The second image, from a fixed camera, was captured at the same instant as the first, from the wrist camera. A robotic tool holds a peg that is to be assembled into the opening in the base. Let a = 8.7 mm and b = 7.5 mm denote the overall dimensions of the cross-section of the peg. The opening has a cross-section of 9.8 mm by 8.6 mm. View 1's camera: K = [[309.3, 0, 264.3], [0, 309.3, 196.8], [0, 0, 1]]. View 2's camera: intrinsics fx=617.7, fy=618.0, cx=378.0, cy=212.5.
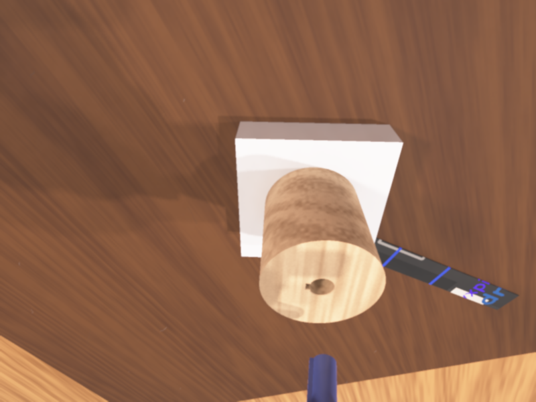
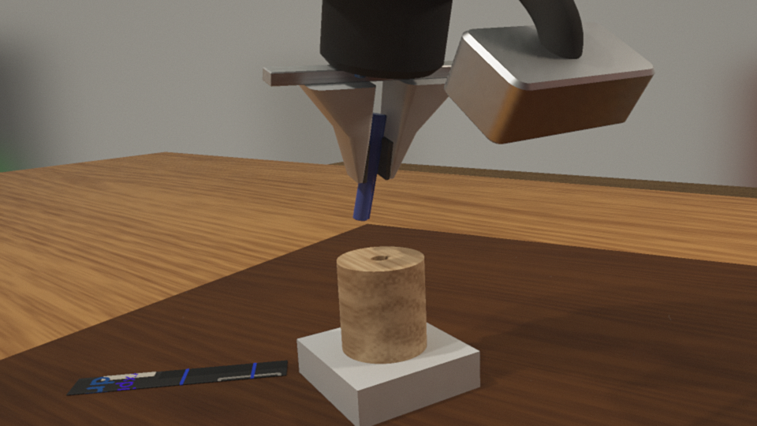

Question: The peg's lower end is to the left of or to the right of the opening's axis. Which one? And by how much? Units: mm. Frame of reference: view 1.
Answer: left, 2 mm
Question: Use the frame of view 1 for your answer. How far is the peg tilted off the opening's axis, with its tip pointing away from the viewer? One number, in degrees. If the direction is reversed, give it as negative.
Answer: 11
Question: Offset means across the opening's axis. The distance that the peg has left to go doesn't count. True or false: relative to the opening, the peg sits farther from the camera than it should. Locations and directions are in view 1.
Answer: True
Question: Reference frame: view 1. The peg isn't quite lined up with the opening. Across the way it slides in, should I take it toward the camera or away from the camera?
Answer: toward
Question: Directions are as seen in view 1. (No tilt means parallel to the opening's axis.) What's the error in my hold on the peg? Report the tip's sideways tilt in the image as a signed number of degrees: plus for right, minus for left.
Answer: 7°
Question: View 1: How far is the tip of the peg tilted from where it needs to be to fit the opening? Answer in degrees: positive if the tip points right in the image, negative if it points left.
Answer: +7°
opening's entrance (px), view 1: (321, 287)
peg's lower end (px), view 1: (324, 361)
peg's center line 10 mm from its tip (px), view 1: (324, 390)
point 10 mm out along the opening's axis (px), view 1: (325, 313)
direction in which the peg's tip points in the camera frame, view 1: [0.19, -0.42, 0.89]
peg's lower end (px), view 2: (360, 219)
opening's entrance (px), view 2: (379, 258)
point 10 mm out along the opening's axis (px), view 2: (378, 238)
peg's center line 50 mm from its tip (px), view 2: (376, 120)
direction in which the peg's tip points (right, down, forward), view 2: [-0.16, 0.95, 0.28]
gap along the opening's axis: 17 mm
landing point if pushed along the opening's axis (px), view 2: (361, 251)
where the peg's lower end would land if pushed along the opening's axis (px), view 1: (319, 315)
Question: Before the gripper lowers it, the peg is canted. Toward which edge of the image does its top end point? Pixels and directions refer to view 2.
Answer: Right
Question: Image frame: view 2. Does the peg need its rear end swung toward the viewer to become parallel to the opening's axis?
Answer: no
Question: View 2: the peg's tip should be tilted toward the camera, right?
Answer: yes
